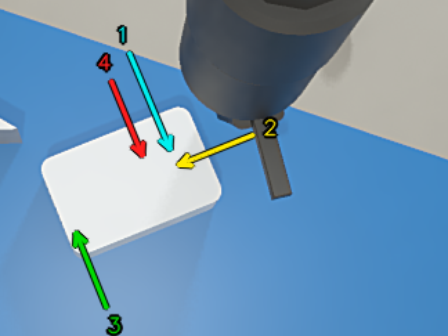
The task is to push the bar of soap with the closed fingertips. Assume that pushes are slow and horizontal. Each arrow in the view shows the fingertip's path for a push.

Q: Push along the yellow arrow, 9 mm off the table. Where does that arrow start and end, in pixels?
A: From (252, 135) to (179, 164)

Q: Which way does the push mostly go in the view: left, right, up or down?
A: left

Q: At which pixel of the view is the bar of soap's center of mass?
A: (130, 184)

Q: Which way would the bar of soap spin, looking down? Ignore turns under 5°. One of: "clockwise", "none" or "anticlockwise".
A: none
